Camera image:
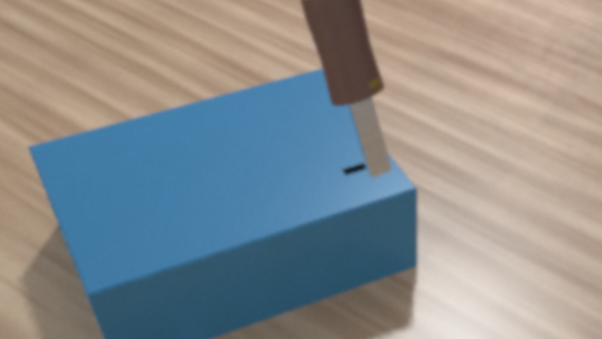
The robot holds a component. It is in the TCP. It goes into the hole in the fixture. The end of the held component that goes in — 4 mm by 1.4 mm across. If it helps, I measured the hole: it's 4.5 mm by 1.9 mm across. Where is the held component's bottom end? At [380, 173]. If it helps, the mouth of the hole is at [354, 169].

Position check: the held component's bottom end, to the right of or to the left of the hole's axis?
Right

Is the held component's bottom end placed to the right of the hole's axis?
Yes

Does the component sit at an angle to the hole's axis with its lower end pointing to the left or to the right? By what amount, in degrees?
13° right

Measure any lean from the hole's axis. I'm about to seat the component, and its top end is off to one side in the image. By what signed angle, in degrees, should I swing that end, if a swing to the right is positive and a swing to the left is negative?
13°

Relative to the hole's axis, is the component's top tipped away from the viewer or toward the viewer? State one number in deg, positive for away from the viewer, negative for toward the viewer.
15

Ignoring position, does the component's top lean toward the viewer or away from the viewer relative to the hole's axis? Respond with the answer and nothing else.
Away

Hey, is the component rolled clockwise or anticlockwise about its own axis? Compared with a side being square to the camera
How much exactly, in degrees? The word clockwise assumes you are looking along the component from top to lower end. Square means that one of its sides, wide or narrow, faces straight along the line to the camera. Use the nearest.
Unclear from this view: probably between 9° clockwise and 25° anticlockwise. I'd look again from closer, or from another side.

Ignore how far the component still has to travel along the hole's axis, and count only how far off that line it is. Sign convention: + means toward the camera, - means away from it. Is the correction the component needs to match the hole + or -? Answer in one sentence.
The correction is -.

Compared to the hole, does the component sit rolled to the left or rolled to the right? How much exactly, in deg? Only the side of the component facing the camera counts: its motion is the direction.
Unclear from this view: somewhere between 11° left and 22° right. I'd look again from closer, or from another side.

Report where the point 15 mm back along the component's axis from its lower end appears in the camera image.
[356, 89]

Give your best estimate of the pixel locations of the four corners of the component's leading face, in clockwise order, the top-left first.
[370, 175], [388, 168], [391, 170], [372, 178]

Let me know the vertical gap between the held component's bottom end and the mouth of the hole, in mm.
8.8

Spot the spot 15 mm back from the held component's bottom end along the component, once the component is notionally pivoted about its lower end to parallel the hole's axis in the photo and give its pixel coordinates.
[377, 98]

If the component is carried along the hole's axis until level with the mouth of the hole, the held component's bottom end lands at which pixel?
[382, 212]
